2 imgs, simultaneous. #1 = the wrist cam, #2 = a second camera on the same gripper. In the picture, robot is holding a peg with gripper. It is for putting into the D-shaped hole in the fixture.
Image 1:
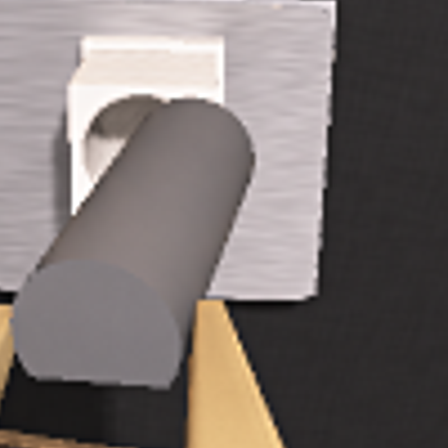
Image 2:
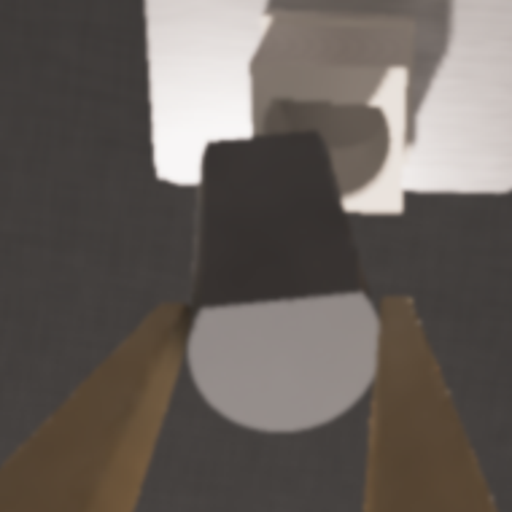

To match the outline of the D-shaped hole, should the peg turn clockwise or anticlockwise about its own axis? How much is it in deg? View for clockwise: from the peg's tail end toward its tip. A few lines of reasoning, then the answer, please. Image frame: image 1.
Across its tip, its midline runs from (132, 154) to (254, 158)
Matched to the D-shaped hole, that would run from (132, 151) to (254, 161)
So it's rolled about 4° anticlockwise
So: 4° clockwise

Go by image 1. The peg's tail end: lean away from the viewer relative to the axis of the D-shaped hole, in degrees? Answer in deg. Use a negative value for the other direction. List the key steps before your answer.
If it were straight, the peg would be seen about 20° from end-on
It's seen about 24° from end-on
Its tail end leans 24 - 20 = 4° away from the viewer, so its tip points toward the viewer
So: 4

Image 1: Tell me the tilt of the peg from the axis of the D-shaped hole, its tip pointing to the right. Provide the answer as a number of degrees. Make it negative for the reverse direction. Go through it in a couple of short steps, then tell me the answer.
Tip at (193, 156)
50 mm back along its center line: (142, 249)
If it were straight, that would be at (184, 245)
The difference has a component of 41.1 px to the left
At about 5.26 px/mm, that's 41.1 / 5.26 = 7.8 mm
Its tail end leans asin(7.8 / 50) = 9° that way, so its tip points to the right
So: 9

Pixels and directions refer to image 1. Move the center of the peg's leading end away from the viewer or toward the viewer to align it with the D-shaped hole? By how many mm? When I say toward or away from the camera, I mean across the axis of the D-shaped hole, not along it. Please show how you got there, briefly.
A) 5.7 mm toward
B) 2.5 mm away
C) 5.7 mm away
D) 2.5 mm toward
Image 1: tip at (193, 156), D-shaped hole at (141, 155)
Image 2: tip at (265, 170), D-shaped hole at (327, 139)
Let g be the gap along the axis, d the offset away from image 1's camera, and s the offset to the right in image 1
s ≈ 12.2 mm
In image 1 it looks -2.6 mm out along the axis: 0.34 g + 0.94 d - 0.07 s = -2.6
In image 2 it looks 9.7 mm out along the axis: 0.34 g - 0.94 d + 0.06 s = 9.7
Solving: g = 10.6 mm, d = -5.7 mm
So: C

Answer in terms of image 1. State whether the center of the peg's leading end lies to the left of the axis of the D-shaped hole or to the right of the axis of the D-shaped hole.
Right

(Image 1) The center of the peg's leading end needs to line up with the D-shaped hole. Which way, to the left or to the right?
Left

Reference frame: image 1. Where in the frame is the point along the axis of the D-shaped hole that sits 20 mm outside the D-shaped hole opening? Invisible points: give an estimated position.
(134, 185)

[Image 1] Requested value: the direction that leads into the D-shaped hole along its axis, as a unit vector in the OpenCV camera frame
[-0.04, -0.40, 0.92]

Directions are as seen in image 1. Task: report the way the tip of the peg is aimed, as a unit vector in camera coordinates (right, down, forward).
[0.13, -0.41, 0.90]

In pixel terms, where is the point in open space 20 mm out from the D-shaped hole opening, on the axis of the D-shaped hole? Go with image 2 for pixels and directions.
(320, 170)

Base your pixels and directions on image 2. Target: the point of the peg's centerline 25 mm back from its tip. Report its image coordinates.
(270, 211)

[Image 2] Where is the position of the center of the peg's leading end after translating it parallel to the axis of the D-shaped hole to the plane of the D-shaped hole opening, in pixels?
(271, 154)

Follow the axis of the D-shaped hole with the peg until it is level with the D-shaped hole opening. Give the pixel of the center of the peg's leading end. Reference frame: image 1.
(194, 141)
